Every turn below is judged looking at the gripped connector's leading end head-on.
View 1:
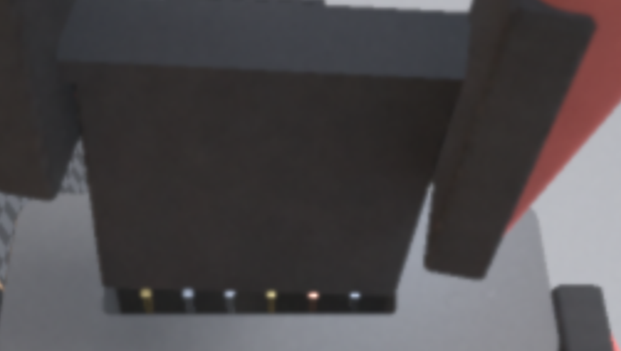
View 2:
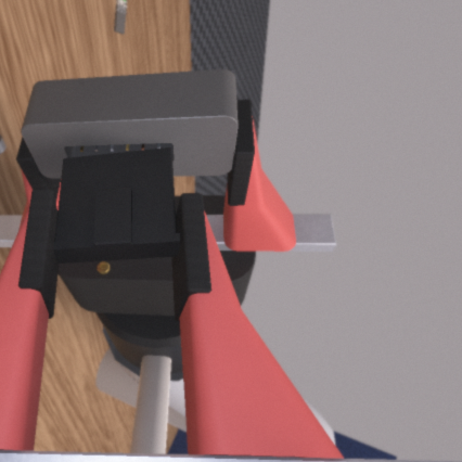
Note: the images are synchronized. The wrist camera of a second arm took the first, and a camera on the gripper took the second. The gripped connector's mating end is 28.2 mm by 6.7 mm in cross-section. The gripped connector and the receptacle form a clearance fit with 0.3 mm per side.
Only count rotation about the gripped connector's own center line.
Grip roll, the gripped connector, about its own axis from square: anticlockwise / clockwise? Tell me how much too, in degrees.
clockwise, 11 degrees
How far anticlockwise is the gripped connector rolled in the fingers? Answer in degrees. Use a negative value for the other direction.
-11
